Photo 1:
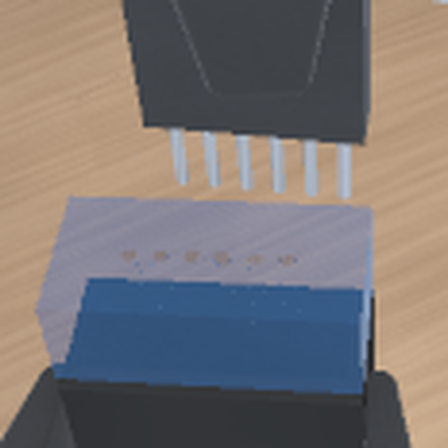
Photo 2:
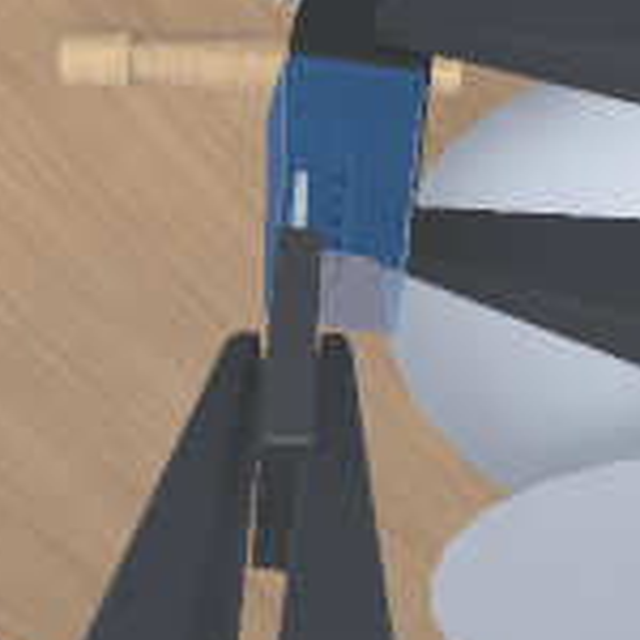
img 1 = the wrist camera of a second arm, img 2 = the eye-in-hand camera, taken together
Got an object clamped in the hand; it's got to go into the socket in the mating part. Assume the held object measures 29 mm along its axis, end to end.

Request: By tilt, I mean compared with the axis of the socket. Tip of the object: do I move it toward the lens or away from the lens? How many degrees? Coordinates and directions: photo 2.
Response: Toward the lens, 1.9°
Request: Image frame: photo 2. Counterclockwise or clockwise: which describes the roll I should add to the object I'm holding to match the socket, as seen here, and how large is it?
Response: Counterclockwise, 3.1°.
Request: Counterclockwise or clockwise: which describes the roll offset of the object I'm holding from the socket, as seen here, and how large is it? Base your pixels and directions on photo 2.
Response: Clockwise, 3.1°.
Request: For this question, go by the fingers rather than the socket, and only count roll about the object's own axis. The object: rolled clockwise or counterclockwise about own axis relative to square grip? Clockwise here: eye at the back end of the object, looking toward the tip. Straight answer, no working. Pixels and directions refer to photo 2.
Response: clockwise
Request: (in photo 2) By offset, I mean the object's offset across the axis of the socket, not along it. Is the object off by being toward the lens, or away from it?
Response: Toward the lens, 4.1 mm.
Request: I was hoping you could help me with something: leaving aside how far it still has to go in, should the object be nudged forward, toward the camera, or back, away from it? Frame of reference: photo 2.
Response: back
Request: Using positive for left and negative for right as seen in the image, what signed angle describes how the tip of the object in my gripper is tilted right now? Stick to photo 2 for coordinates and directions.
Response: 6.4°
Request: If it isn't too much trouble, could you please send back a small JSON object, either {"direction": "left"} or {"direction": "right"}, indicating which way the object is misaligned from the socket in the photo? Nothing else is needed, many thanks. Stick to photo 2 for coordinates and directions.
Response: {"direction": "left"}
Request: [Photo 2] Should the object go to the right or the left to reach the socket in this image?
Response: The right
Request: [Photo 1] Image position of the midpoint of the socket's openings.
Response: [206, 256]
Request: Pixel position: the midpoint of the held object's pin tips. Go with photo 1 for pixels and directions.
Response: [263, 187]
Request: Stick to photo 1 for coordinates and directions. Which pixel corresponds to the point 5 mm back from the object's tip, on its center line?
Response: [259, 144]
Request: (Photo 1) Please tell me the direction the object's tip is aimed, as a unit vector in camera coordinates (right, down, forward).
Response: [-0.01, 0.57, 0.82]
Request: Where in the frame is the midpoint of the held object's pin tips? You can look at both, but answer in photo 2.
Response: [295, 232]
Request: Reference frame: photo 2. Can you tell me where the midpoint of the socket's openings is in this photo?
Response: [335, 232]
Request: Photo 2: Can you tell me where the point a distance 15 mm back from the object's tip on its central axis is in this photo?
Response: [288, 365]
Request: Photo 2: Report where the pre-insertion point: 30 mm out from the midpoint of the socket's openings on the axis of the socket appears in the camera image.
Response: [281, 506]
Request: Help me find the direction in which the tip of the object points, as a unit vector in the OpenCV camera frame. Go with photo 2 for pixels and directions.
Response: [-0.06, -0.70, 0.71]
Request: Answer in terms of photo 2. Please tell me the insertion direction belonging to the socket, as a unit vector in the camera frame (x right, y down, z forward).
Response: [0.06, -0.70, 0.71]
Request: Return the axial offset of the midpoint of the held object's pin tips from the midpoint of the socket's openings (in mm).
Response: 5.1
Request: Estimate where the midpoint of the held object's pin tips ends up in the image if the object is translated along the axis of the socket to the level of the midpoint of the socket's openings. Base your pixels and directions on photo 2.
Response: [305, 192]
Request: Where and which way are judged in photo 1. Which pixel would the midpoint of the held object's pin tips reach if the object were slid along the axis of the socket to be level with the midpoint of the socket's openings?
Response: [267, 232]
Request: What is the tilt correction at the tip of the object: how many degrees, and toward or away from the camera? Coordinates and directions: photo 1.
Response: 6.7° toward the camera
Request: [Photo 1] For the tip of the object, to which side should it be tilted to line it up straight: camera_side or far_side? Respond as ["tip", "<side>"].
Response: ["tip", "camera_side"]
